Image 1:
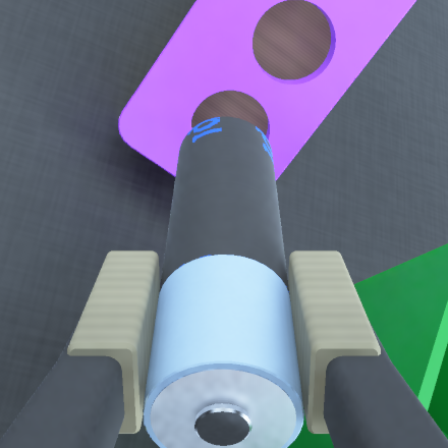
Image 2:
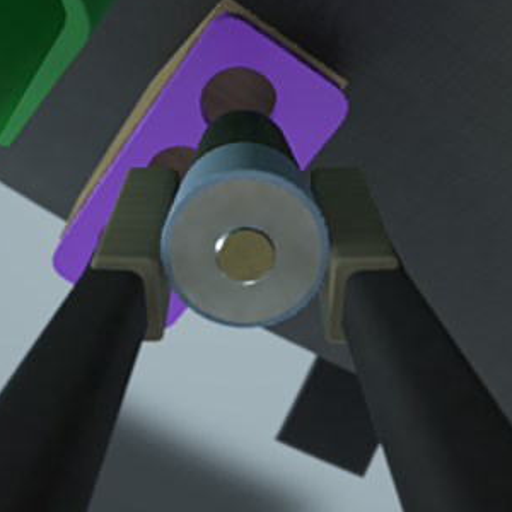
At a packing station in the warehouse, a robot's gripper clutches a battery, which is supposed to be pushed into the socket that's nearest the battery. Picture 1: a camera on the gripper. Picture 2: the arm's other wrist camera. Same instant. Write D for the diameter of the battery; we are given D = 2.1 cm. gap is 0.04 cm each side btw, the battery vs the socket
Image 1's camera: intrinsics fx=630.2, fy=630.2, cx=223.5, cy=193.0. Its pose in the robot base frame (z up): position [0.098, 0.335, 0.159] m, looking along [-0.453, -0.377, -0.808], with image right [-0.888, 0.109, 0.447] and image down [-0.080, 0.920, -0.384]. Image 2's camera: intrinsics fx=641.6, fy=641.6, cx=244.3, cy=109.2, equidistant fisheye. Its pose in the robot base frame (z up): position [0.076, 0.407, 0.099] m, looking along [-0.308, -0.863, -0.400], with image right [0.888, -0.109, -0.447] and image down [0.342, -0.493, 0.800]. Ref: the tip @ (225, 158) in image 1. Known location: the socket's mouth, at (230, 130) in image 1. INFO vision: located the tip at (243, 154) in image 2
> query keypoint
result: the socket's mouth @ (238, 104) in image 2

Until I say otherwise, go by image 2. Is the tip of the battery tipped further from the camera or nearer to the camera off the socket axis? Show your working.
If it were straight, the battery would be seen about 23° from end-on
It's seen about 10° from end-on
Its tail end leans 23 - 10 = 13° nearer to the camera, so its tip points further from the camera
Answer: further
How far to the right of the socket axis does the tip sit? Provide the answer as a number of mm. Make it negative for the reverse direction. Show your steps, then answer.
Tip at (243, 154), socket at (238, 104)
Gap along the axis ≈ 32.8 mm
Pushed straight in, it lands at (243, 108)
Its miss has a component of 4.7 px to the right
Scale that way ≈ 3.61 px/mm
Offset = 4.7 / 3.61 = 1.3 mm
Answer: 1.3
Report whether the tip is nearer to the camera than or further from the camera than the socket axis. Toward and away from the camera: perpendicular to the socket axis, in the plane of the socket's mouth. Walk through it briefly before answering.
Image 2: tip at (243, 154), socket at (238, 104)
Image 1: tip at (225, 158), socket at (230, 130)
Let g be the gap along the axis, d the offset away from image 2's camera, and s the offset to the right in image 2
s ≈ 1.3 mm
In image 2 it looks 11.5 mm out along the axis: 0.32 g + 0.95 d - 0.01 s = 11.5
In image 1 it looks 6.3 mm out along the axis: 0.23 g - 0.97 d - 0.06 s = 6.3
Solving: g = 32.6 mm, d = 1.1 mm
Answer: further
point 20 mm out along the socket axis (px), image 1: (230, 149)
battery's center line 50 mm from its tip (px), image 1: (224, 313)
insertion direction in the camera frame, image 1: [0.00, -0.33, 0.95]
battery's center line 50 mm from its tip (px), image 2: (244, 211)
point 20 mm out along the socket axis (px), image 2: (238, 130)
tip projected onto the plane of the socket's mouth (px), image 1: (225, 125)
